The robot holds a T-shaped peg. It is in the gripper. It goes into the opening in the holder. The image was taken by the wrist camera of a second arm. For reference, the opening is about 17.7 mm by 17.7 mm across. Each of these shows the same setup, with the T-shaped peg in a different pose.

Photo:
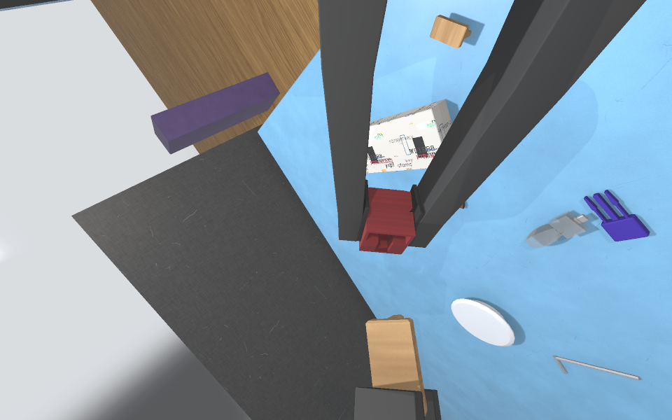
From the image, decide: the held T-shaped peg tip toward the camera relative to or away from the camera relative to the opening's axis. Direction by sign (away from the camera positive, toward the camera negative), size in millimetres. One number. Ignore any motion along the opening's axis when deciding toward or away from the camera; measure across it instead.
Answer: -3
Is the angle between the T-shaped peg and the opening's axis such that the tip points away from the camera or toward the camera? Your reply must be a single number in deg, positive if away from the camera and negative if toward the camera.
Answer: -17
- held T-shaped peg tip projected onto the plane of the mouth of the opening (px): (389, 240)
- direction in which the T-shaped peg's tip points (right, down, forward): [-0.09, -0.95, 0.28]
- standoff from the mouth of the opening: 31 mm

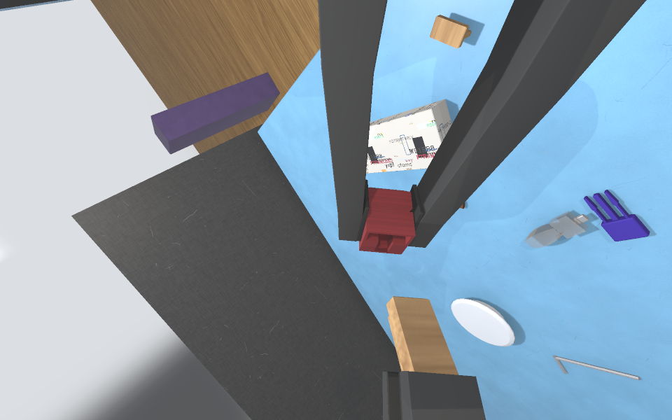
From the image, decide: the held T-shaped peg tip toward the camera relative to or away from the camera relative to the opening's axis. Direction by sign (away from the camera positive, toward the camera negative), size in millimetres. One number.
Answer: +1
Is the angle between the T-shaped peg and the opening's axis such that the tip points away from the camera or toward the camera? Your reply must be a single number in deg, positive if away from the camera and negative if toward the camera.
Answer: +13
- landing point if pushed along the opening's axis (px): (397, 244)
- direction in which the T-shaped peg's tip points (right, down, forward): [-0.10, -0.68, 0.73]
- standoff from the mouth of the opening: 26 mm

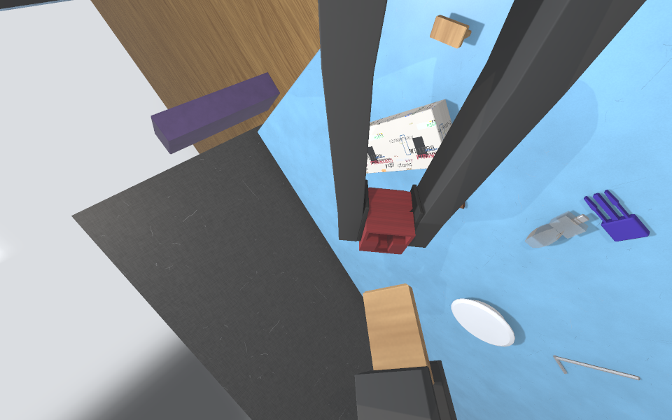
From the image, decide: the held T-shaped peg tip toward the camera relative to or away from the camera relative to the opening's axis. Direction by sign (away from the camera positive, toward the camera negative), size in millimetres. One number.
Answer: -13
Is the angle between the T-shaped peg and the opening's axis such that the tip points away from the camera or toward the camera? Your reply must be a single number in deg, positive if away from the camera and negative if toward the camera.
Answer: -5
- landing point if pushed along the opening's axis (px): (388, 230)
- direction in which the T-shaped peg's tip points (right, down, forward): [-0.10, -0.87, 0.48]
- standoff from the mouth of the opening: 24 mm

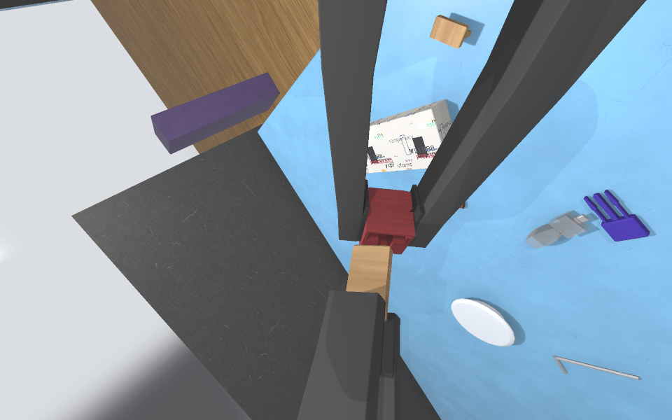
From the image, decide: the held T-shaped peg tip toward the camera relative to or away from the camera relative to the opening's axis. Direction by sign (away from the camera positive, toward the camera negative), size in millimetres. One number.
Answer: -1
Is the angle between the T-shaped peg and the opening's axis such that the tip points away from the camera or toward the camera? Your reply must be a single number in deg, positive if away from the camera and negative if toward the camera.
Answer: -5
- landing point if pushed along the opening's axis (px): (376, 242)
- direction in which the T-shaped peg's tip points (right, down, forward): [0.18, -0.88, 0.43]
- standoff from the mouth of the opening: 4 mm

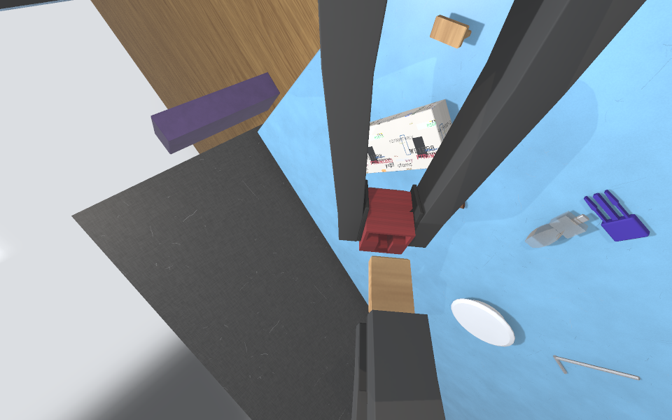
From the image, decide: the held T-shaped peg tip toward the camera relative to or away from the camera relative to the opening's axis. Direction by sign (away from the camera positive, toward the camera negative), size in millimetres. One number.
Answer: 0
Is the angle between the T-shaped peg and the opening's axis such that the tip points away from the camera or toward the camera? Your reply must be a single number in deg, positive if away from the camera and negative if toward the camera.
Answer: 0
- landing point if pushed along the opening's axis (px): (385, 243)
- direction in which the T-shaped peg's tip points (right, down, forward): [0.07, -0.85, 0.53]
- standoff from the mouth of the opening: 9 mm

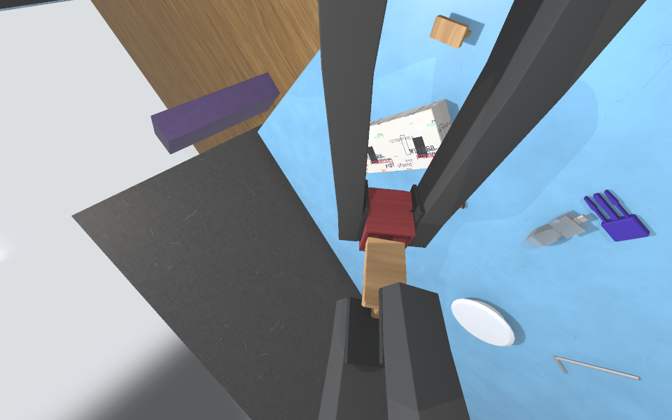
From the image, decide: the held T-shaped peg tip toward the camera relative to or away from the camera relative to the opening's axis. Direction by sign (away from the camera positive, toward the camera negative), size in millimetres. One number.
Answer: +1
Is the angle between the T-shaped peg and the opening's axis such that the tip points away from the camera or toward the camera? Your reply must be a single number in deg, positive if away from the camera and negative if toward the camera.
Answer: +8
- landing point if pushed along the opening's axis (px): (381, 244)
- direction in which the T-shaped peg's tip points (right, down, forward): [0.13, -0.77, 0.63]
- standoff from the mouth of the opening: 2 mm

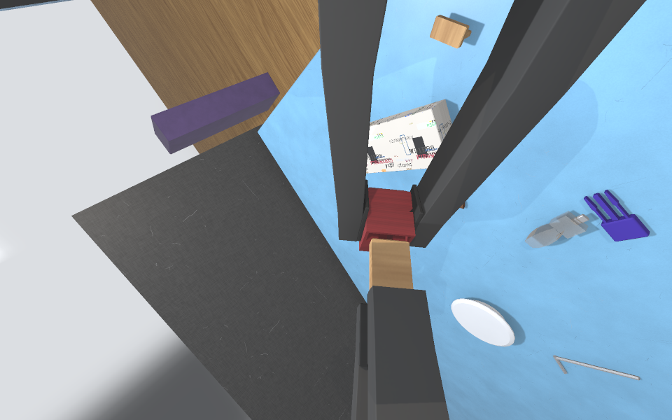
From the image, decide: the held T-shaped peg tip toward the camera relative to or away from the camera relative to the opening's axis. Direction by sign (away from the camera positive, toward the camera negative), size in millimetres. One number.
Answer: 0
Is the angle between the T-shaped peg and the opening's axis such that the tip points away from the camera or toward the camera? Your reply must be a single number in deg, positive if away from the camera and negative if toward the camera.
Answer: 0
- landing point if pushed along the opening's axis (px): (385, 243)
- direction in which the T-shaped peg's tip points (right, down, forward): [0.07, -0.84, 0.53]
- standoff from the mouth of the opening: 1 mm

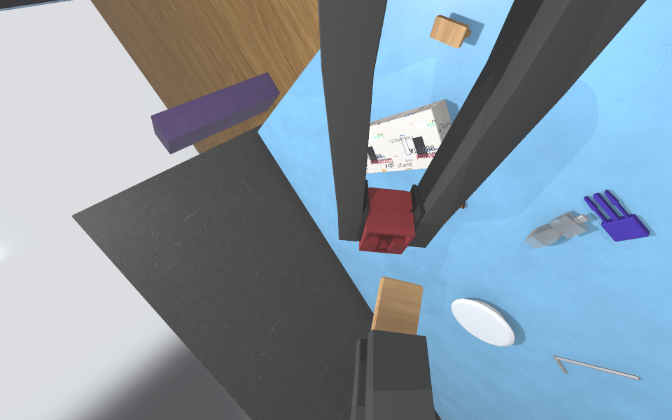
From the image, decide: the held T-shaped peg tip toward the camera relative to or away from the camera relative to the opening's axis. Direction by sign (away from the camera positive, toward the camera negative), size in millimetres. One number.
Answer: +2
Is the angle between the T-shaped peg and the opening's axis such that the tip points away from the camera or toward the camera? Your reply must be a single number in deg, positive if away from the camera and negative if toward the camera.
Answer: -16
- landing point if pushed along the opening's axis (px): (395, 245)
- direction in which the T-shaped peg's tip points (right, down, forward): [0.23, -0.94, 0.23]
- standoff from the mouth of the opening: 16 mm
